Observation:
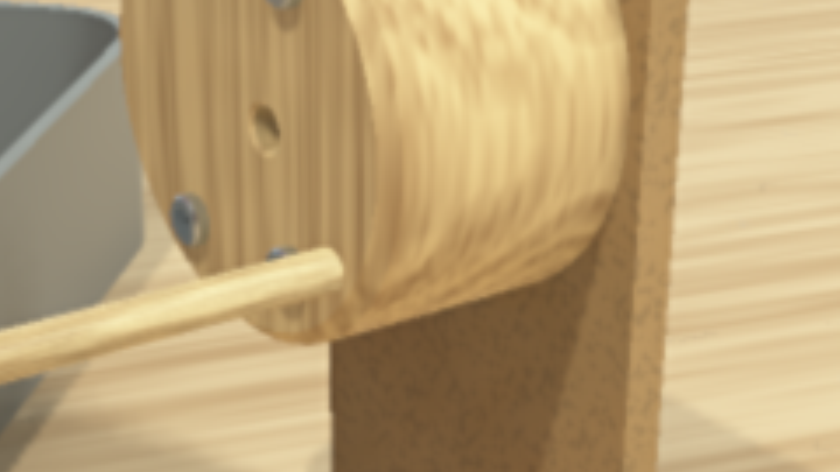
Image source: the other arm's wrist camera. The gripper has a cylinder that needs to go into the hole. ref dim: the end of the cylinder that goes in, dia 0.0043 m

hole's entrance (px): [263, 129]
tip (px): [331, 269]
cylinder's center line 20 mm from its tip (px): [150, 317]
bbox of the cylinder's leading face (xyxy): [318, 246, 345, 291]
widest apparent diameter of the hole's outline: 49 px
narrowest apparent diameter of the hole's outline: 25 px
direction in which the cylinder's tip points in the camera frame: [0.78, -0.28, 0.56]
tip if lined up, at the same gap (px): [214, 140]
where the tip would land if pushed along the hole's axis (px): [381, 255]
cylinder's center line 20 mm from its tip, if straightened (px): [146, 319]
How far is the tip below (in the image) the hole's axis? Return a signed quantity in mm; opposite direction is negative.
14.4
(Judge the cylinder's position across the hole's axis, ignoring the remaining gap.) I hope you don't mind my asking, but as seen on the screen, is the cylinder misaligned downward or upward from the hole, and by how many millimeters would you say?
Downward, 14.4 mm
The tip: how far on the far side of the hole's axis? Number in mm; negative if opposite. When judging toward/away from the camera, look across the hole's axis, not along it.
-15.2
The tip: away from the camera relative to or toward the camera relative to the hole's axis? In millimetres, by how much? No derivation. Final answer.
toward, 15.2 mm
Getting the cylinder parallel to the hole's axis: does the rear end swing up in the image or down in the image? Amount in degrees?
0°
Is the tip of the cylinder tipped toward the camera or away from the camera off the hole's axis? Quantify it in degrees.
away, 2°
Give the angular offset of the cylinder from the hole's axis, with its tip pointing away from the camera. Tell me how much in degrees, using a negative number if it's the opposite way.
2
